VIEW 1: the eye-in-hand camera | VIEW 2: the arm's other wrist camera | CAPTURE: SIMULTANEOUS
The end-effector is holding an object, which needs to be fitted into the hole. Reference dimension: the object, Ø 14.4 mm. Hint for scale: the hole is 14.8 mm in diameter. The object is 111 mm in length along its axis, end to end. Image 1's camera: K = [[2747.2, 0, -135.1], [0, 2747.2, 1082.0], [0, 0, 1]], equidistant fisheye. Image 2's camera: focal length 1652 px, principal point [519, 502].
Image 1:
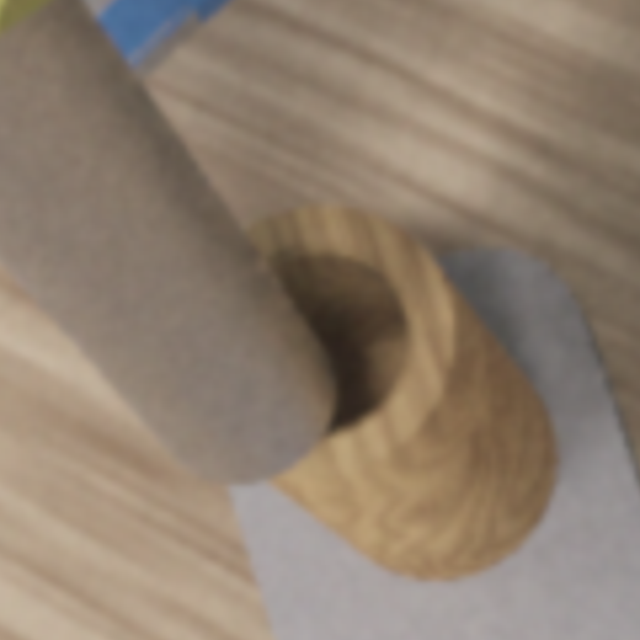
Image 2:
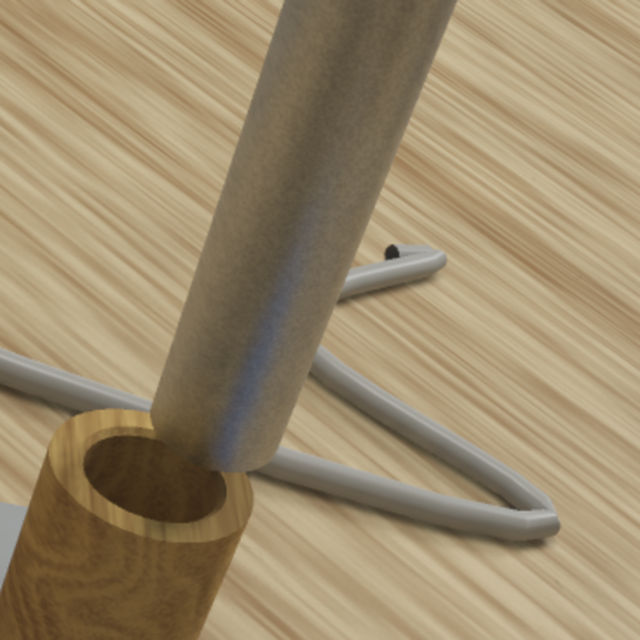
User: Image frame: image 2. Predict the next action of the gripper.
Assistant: Swing the object's back end 7.0° further from the camera, pivoting on its tip. Move the object 4.3 mm to the left and 5.7 mm nearer to the camera. Then slide it straight in.
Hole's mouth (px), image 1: [314, 340]
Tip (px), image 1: [244, 398]
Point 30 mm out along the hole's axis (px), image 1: [190, 221]
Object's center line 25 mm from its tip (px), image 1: [141, 264]
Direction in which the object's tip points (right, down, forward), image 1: [0.40, 0.14, 0.90]
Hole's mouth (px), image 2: [153, 473]
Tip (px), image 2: [215, 426]
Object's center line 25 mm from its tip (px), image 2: [281, 244]
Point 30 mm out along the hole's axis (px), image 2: [243, 237]
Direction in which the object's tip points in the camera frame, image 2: [-0.38, 0.69, 0.61]
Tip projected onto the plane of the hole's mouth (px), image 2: [201, 460]
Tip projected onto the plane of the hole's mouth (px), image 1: [263, 413]

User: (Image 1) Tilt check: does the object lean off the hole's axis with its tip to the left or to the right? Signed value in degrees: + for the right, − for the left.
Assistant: -1.5

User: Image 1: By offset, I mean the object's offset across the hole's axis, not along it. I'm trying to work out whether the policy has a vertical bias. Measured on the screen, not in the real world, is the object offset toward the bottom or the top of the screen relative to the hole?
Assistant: Bottom

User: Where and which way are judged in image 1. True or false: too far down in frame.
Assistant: True
